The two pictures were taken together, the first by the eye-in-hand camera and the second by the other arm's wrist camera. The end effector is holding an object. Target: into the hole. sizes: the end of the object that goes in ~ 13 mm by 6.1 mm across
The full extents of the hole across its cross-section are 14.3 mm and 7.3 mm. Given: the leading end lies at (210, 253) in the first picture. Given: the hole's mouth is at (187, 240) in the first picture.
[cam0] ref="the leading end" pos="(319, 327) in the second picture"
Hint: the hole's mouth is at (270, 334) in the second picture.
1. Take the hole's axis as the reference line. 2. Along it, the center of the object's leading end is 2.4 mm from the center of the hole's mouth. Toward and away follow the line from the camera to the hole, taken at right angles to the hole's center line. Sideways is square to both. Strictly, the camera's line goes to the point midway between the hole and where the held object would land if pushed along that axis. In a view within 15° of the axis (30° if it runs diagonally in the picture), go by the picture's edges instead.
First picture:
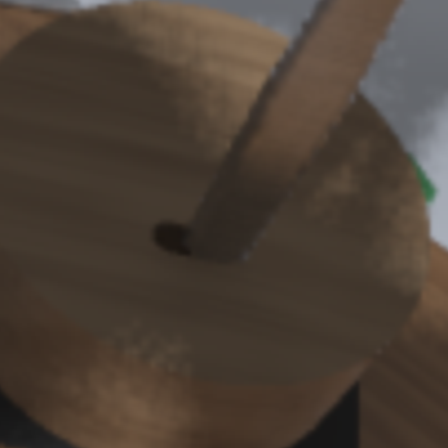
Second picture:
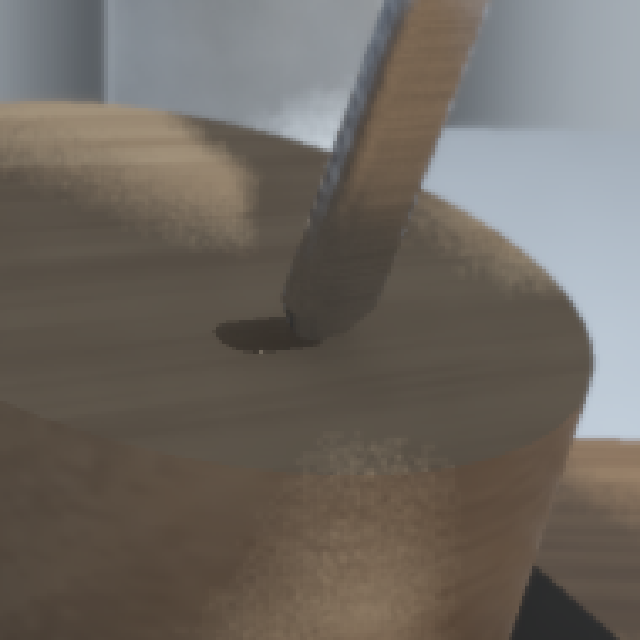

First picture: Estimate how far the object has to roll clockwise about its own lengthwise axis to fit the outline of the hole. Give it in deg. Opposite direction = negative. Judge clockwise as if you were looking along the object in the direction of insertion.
3

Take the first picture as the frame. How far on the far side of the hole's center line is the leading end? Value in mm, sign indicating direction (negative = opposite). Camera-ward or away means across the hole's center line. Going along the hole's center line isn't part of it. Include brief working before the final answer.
The first picture: leading end at (210, 253), hole at (187, 240)
The second picture: leading end at (319, 327), hole at (270, 334)
Let g be the gap along the axis, d the offset away from the first picture's camera, and s the offset to the right in the first picture
s ≈ 5.0 mm
In the first picture it looks -0.1 mm out along the axis: 0.63 g + 0.78 d - 0.01 s = -0.1
In the second picture it looks 2.2 mm out along the axis: 0.9 g + 0.4 d + 0.17 s = 2.2
Solving: g = 2.4 mm, d = -2.0 mm
Final answer: -2.0

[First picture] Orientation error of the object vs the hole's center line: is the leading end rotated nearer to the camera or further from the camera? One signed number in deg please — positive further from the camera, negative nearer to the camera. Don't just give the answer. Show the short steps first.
Leading end at (210, 253)
50 mm back along its center line: (296, 111)
If it were straight, that would be at (304, 78)
The difference has a component of 30.9 px nearer to the camera
At about 4.21 px/mm, that's 30.9 / 4.21 = 7.3 mm
Its tail end leans asin(7.3 / 50) = 8° that way, so its leading end points further from the camera
Final answer: 8
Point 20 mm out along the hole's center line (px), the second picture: (308, 177)
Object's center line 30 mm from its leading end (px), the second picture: (399, 105)
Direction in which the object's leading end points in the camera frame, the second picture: [-0.28, 0.84, 0.47]
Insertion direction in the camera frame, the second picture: [-0.22, 0.91, 0.35]
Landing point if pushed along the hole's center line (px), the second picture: (315, 345)
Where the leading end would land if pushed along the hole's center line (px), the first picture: (207, 260)
